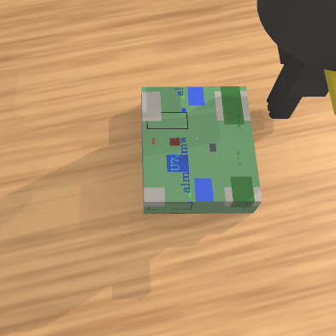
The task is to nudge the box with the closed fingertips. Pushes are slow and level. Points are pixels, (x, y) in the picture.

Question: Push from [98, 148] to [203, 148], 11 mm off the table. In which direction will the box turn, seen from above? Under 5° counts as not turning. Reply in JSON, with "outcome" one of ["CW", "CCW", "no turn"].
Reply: {"outcome": "no turn"}

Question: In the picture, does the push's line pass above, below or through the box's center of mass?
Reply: Through it

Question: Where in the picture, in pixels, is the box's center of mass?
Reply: [196, 148]

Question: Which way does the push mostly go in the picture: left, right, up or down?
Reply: right
